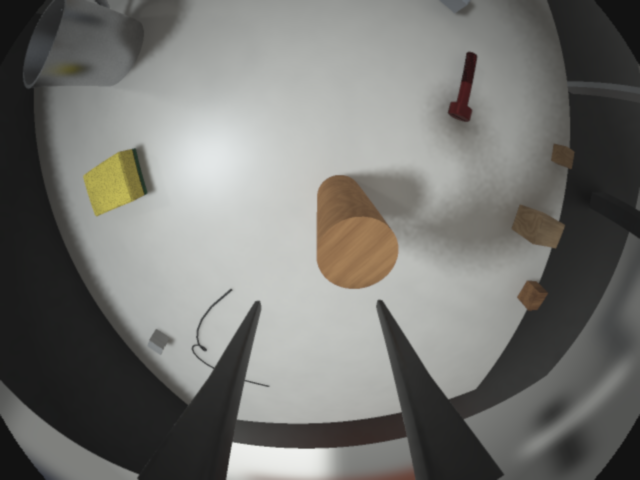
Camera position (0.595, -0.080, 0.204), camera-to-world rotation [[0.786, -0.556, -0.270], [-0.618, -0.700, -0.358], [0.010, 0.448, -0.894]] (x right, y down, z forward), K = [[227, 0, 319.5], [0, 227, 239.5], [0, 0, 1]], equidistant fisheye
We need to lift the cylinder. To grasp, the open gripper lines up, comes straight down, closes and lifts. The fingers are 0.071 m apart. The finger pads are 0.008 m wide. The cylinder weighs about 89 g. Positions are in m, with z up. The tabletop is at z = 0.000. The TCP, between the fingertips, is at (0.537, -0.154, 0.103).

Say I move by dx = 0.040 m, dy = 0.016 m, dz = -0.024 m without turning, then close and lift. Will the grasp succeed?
Yes

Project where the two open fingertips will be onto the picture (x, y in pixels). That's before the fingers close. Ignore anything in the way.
(296, 231) and (408, 231)
